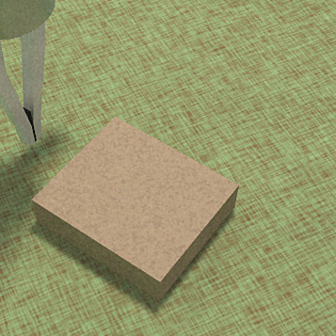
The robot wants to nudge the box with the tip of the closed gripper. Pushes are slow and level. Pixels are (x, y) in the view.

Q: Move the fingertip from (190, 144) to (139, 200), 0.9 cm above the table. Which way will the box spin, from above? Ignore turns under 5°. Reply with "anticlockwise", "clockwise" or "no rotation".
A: no rotation
